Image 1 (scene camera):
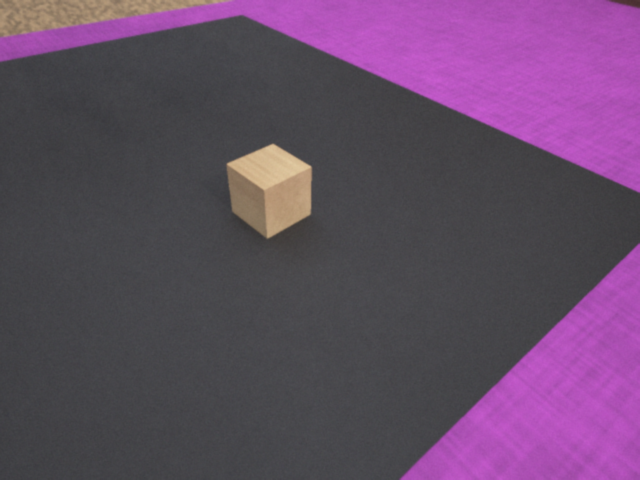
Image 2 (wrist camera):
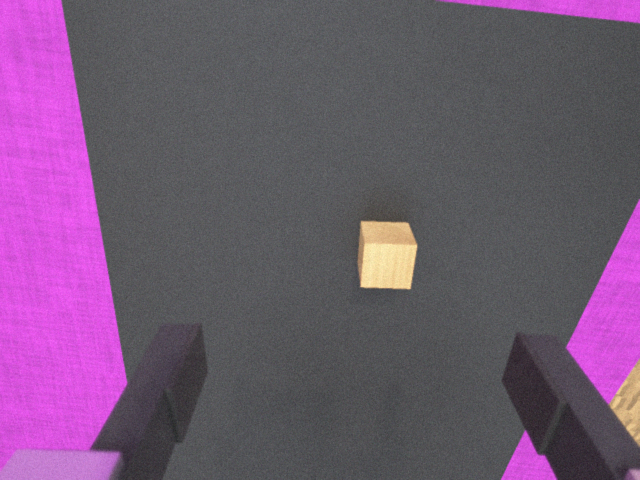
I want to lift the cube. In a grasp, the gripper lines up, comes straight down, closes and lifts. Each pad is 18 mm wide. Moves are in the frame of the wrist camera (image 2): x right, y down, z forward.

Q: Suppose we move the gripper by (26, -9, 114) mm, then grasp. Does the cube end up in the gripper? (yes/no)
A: yes

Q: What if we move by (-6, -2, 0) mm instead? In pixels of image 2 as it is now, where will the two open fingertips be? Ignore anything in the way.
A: (185, 341) and (488, 350)

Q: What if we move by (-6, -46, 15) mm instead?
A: (200, 190) and (467, 197)

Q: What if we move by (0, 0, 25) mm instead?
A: (226, 327) and (473, 335)
